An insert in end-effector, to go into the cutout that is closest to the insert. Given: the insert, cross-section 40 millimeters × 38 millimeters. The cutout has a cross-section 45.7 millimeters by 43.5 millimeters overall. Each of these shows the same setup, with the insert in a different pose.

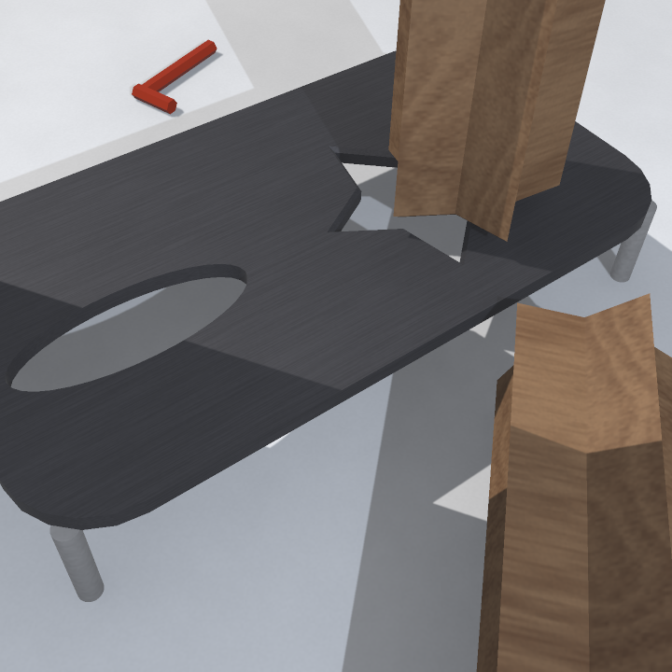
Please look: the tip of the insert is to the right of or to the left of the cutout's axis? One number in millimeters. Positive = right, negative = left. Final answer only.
10

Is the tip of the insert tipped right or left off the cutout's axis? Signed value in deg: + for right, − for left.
1

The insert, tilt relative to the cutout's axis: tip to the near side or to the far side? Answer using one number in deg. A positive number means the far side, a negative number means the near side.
-3

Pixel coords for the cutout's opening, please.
(419, 189)

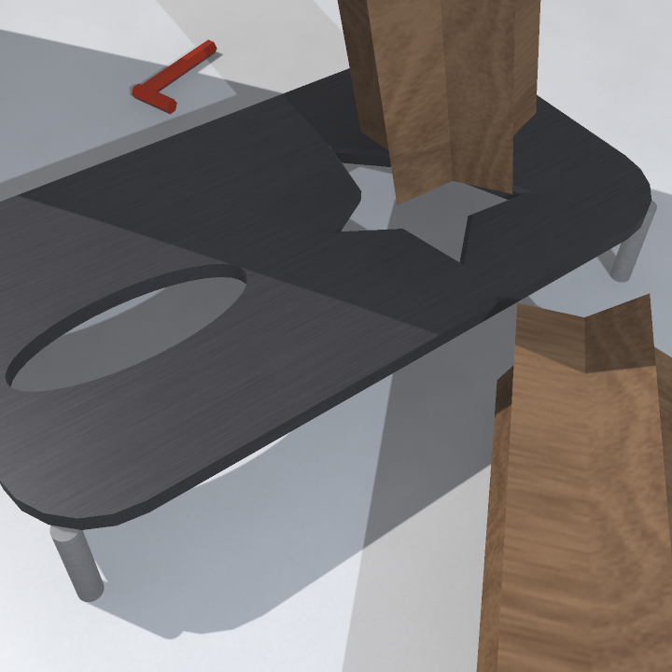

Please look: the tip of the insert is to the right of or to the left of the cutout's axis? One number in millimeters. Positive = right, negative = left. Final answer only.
6

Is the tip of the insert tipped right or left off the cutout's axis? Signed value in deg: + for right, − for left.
9

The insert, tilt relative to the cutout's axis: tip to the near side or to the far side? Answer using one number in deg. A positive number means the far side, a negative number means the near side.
9

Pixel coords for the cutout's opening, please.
(419, 189)

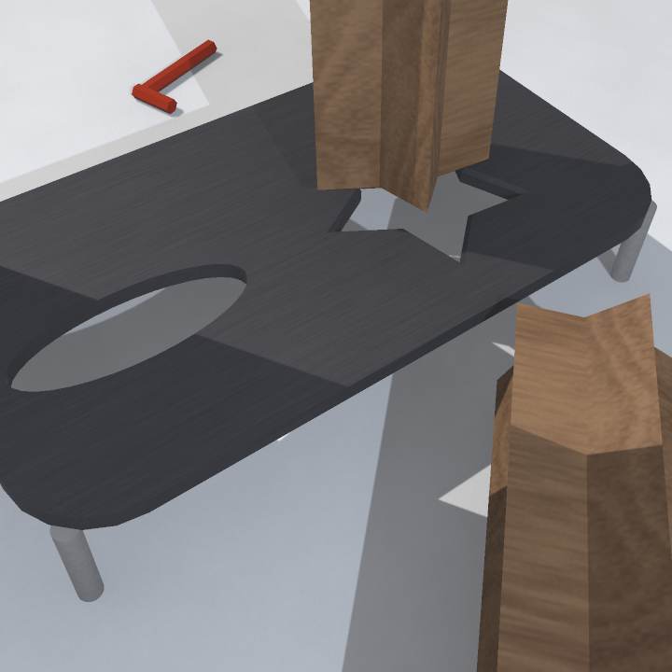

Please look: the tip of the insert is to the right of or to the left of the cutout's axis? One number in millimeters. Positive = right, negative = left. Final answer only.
-6

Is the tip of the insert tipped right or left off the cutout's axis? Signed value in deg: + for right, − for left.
3

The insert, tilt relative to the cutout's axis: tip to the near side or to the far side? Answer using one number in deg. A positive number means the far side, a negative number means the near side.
-3

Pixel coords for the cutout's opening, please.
(419, 189)

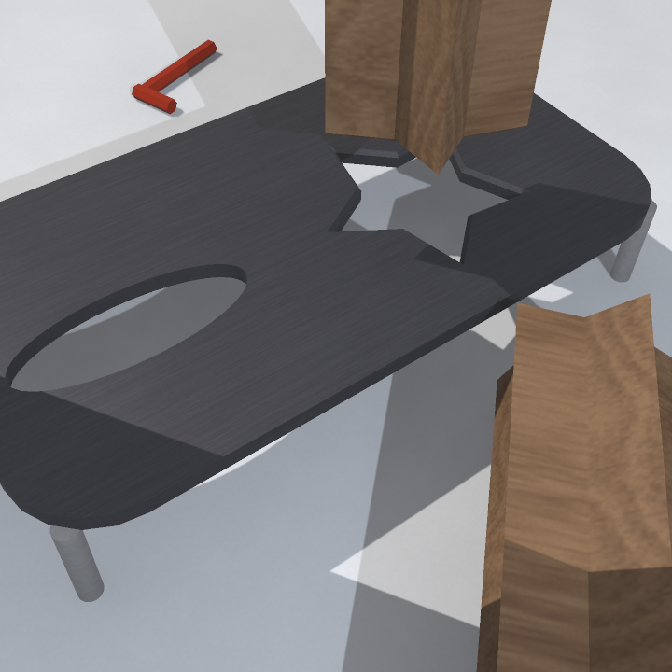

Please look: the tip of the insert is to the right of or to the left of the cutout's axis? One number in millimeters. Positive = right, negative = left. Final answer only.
-1

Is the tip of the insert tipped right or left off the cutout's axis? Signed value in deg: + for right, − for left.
1

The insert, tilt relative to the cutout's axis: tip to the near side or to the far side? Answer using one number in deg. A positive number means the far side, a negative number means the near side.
-1

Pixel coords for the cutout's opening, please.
(419, 189)

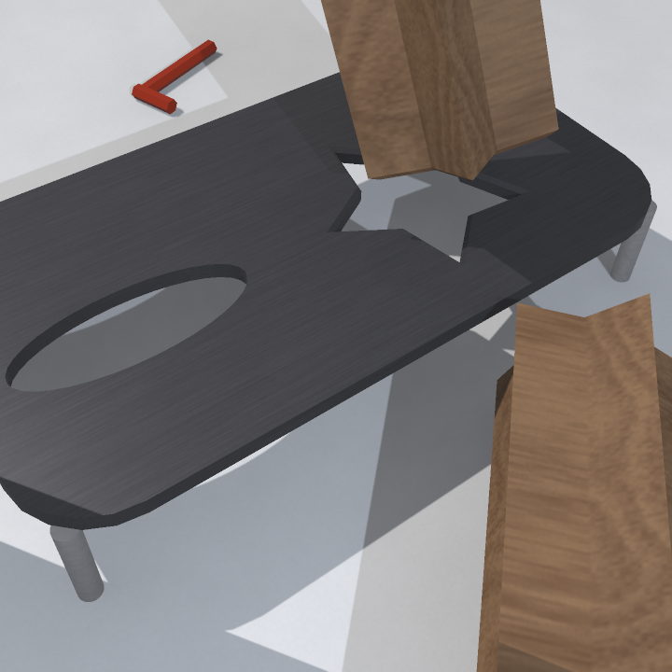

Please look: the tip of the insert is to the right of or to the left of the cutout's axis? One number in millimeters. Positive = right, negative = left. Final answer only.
7

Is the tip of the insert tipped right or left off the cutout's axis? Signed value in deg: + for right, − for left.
19

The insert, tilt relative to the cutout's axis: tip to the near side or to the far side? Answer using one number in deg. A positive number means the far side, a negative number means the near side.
-15

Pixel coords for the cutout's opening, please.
(419, 189)

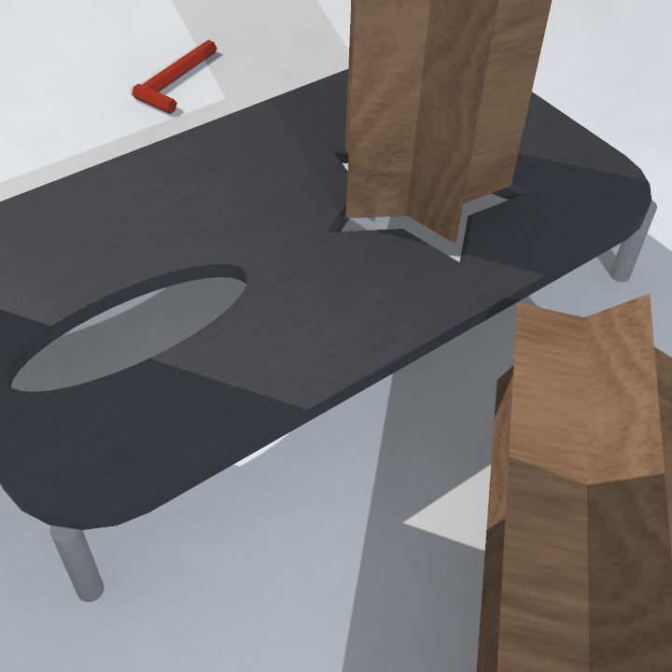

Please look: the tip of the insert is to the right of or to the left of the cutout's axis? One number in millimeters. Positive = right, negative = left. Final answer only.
0

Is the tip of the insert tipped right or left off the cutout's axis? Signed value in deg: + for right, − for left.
0

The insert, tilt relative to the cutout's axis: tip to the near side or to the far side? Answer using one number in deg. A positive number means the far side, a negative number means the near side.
0

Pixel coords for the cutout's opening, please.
(419, 189)

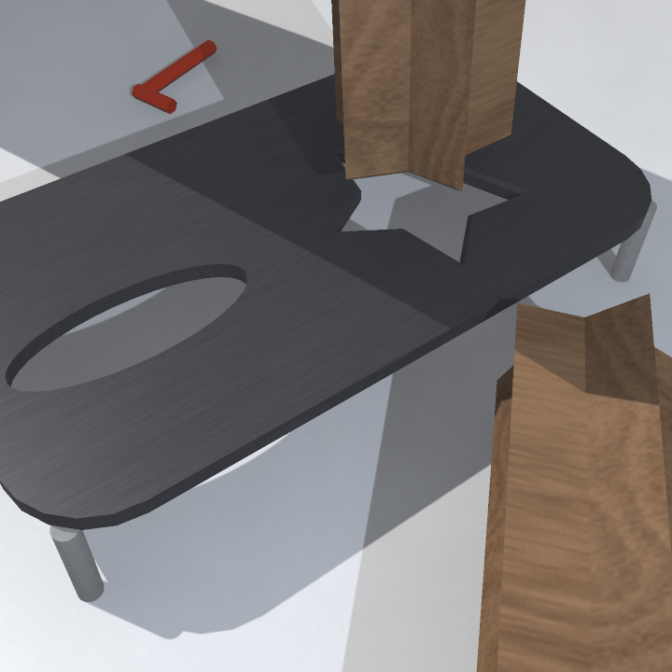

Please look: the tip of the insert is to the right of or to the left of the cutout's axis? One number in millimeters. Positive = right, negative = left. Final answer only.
-2

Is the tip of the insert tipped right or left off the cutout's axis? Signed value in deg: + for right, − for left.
4

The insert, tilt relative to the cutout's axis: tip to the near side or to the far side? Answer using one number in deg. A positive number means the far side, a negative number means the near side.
-4

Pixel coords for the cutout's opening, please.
(419, 189)

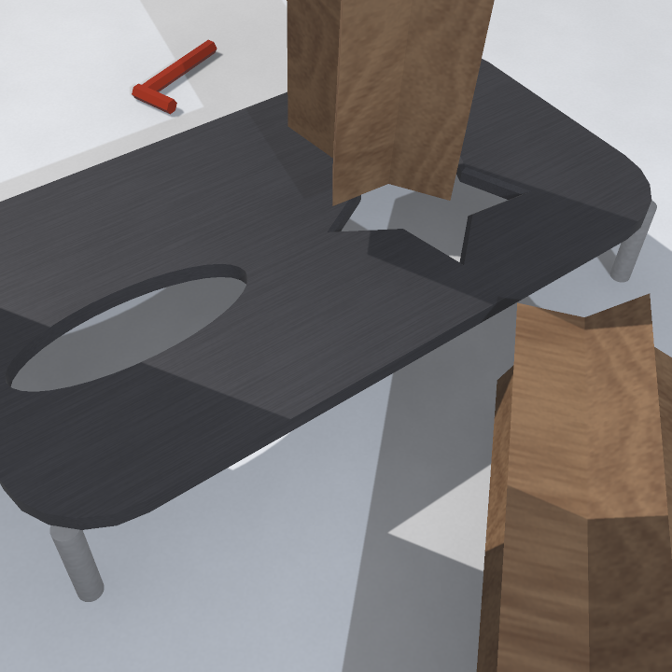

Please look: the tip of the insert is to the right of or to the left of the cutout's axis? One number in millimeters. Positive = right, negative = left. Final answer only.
-9

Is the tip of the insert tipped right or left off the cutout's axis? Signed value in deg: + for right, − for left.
-2

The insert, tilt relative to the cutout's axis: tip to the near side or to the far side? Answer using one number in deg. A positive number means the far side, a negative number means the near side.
8

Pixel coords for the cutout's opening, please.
(419, 189)
